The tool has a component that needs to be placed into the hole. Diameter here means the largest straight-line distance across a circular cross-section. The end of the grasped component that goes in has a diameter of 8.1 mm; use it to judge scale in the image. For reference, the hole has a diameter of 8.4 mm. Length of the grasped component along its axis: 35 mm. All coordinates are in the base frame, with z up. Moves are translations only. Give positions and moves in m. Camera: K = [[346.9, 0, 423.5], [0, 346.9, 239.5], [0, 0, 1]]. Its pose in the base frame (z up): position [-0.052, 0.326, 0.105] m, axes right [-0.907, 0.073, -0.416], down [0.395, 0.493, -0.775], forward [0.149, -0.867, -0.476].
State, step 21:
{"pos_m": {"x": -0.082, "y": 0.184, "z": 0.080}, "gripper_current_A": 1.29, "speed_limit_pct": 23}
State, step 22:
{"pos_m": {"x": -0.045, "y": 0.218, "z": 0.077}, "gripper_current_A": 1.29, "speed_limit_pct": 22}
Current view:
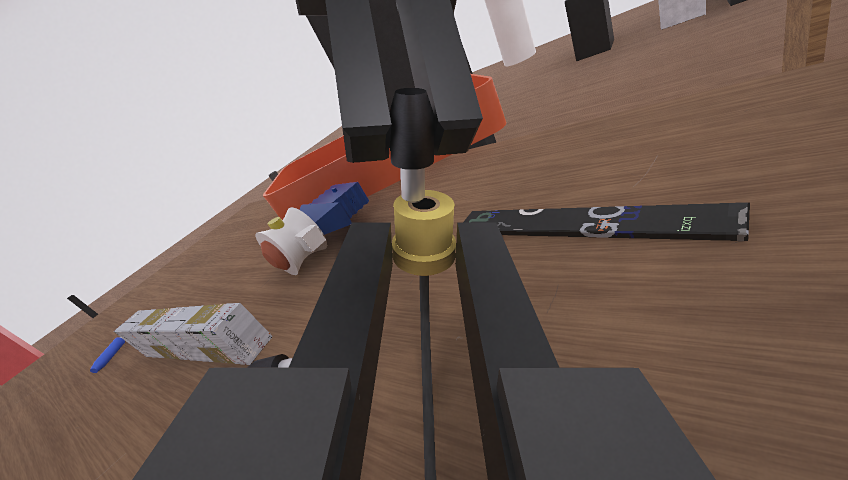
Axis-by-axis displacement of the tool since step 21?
{"x": 0.037, "y": 0.034, "z": -0.003}
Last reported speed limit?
22%
